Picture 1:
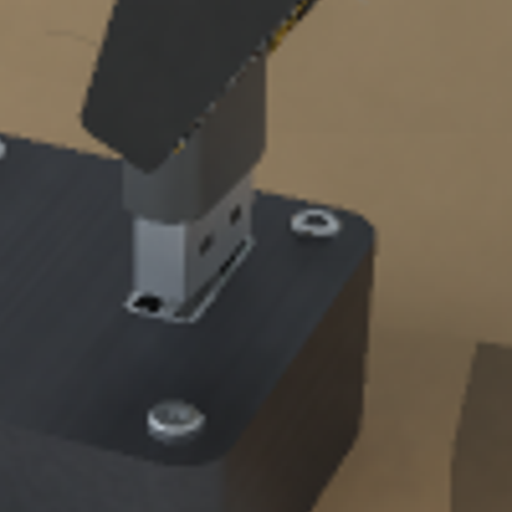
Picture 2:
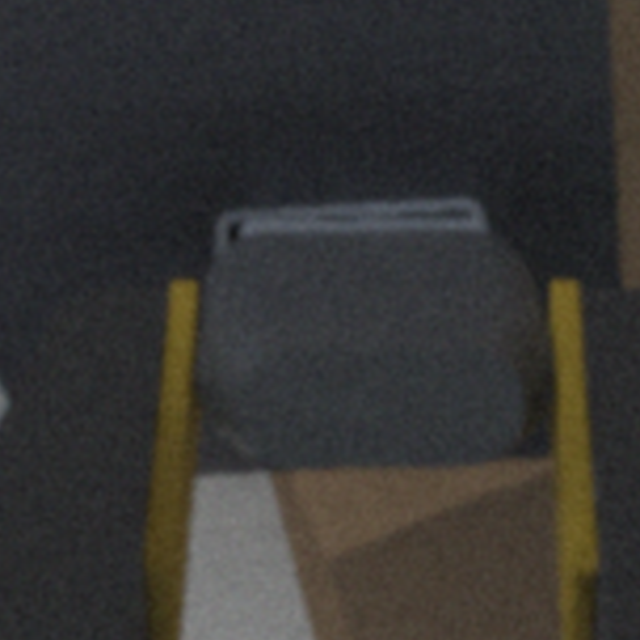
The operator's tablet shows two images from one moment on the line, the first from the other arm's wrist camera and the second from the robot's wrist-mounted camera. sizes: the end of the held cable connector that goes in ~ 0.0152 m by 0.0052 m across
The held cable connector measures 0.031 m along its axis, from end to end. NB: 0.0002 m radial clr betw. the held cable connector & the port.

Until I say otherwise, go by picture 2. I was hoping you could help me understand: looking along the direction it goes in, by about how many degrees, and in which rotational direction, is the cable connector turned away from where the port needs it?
3° clockwise
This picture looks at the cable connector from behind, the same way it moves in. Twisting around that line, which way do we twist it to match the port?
Counterclockwise.
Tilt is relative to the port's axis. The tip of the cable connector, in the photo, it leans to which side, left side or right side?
left
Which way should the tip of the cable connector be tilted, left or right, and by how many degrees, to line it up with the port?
Right, 2 degrees
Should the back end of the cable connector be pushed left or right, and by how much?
Left, 2°
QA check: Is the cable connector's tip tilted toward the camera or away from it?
The tip is tilted 3° away from the camera.
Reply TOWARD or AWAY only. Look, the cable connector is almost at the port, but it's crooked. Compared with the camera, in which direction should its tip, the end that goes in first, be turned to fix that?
TOWARD
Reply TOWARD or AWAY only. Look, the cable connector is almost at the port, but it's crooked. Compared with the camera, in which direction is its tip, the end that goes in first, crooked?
AWAY
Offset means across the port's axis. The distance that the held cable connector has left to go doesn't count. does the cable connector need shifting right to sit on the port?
no
